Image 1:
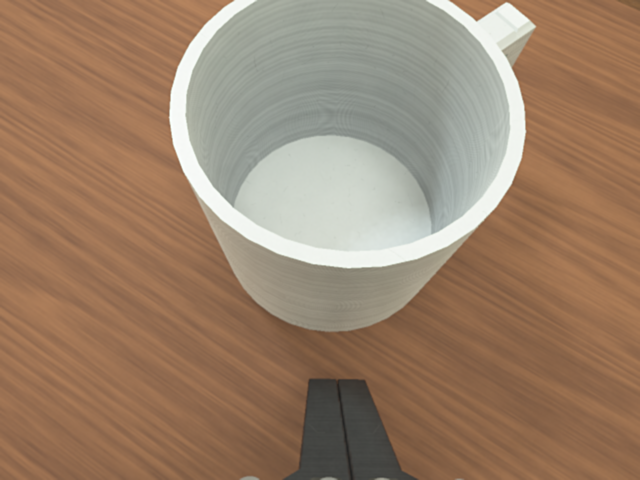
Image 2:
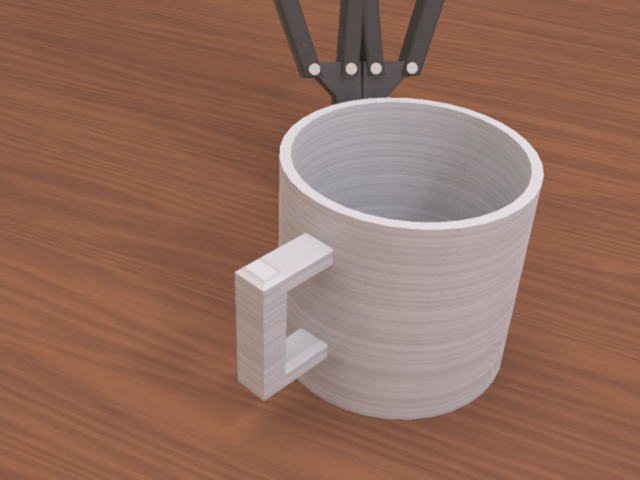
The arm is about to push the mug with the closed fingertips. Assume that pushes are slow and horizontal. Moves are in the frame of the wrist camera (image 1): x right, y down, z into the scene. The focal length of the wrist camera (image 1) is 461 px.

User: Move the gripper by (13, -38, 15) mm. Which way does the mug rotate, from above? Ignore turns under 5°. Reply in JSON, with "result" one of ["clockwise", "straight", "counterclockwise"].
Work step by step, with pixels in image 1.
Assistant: The push goes from (336, 402) to (371, 279).
In image 1, it goes mostly up.
The center of mass is at (350, 177). Projected to the push's height, it's at (345, 204).
The push's line passes right of the center of mass.
Pushing up, right of the center of mass, turns it counterclockwise.
Answer: {"result": "counterclockwise"}
